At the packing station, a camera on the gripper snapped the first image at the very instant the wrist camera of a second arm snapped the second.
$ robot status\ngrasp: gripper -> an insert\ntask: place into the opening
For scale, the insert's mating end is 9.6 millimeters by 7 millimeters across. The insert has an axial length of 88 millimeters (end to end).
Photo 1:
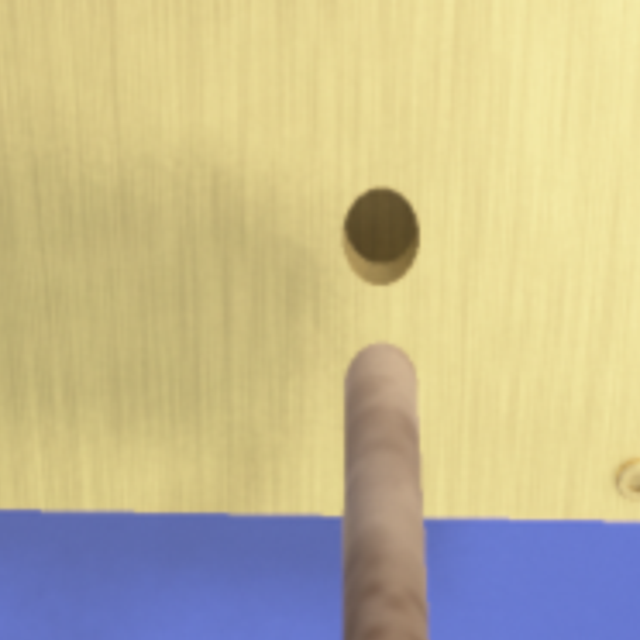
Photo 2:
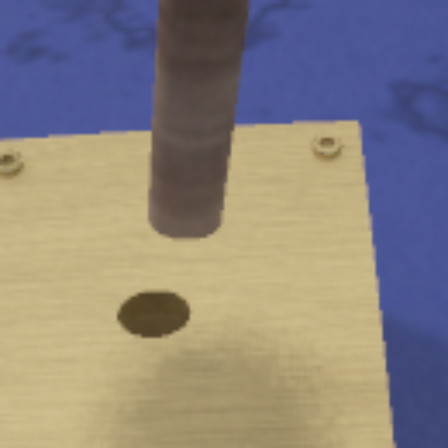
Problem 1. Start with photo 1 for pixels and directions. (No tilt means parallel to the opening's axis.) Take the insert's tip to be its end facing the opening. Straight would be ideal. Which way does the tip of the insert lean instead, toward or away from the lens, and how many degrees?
Toward the lens, 7°
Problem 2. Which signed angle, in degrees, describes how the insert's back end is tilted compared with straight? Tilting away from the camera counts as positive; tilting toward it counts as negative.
+7°
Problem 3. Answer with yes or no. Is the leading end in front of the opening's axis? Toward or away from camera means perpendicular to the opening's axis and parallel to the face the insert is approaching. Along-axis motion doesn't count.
No
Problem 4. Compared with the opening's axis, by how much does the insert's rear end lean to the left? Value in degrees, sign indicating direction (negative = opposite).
-1
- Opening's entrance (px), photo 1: (381, 237)
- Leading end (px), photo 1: (380, 386)
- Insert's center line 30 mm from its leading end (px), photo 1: (384, 576)
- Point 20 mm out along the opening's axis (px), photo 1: (381, 312)
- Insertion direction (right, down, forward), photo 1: [0.00, -0.55, 0.83]
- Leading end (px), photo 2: (184, 218)
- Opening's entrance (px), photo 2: (153, 313)
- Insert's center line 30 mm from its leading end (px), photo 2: (199, 57)
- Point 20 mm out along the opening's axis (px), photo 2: (139, 234)
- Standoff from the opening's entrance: 23.1 mm
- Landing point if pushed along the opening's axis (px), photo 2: (196, 311)
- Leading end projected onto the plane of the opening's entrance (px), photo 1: (380, 293)
